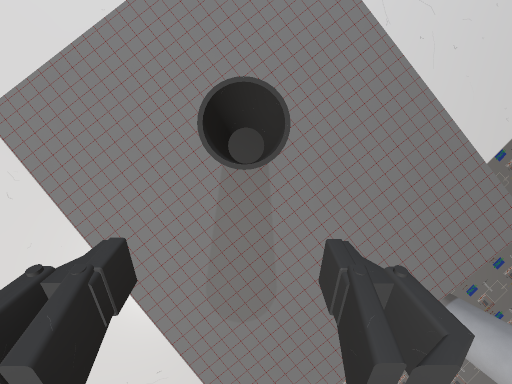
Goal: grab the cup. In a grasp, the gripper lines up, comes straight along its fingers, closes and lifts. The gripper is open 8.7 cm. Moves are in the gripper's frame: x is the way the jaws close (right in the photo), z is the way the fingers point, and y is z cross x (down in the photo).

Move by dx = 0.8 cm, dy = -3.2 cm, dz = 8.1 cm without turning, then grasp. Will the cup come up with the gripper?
Yes

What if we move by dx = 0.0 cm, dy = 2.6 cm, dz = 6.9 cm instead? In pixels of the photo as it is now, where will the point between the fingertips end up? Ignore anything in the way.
(237, 224)

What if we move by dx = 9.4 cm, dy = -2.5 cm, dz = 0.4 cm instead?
(440, 210)

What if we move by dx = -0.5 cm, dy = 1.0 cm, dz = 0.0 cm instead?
(217, 277)
